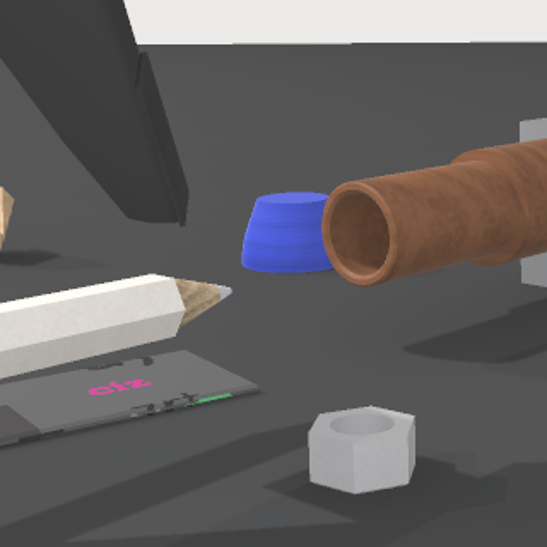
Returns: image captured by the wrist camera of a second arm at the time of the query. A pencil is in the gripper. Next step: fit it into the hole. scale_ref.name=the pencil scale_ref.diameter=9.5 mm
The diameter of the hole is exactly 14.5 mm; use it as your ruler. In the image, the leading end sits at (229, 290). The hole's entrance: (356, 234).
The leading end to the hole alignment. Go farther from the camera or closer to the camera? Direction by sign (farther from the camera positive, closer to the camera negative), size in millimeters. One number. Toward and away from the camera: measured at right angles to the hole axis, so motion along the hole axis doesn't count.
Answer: 8.3
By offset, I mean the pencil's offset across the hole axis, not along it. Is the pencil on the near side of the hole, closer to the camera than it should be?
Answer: Yes
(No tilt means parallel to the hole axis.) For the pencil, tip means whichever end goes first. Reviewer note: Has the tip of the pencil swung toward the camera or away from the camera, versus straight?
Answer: The tip has swung 2° away from the camera.
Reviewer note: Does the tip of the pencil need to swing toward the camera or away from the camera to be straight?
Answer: The tip needs to swing 2° toward the camera.
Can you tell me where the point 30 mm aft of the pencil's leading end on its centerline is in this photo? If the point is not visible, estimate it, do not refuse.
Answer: (53, 328)
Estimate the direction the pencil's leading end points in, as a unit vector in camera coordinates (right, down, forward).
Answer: [0.64, -0.10, 0.76]
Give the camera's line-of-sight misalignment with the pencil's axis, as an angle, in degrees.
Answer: 50°
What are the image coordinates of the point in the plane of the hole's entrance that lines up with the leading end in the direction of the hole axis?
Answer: (395, 252)
